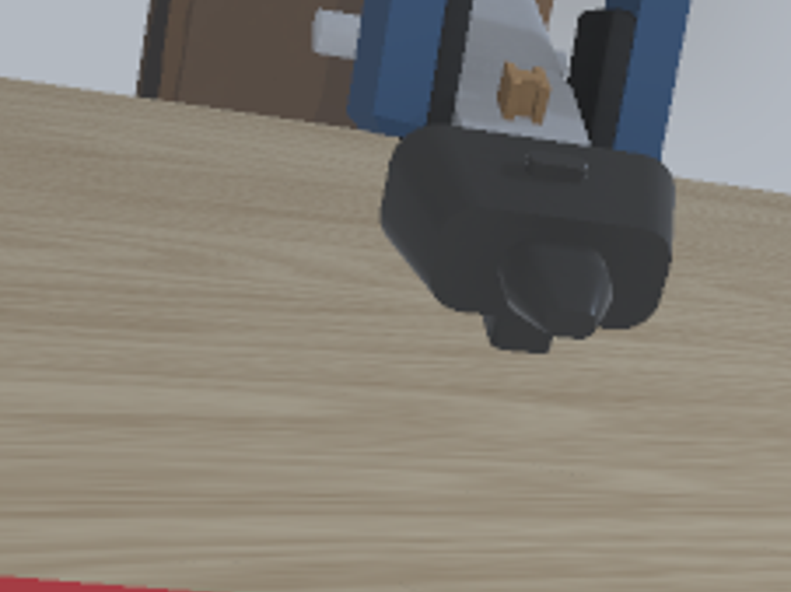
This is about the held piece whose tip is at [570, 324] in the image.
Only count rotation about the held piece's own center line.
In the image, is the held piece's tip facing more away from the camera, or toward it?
toward
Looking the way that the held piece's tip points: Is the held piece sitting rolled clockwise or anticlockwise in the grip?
clockwise
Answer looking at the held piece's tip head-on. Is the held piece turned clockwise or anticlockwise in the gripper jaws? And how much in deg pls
6° anticlockwise
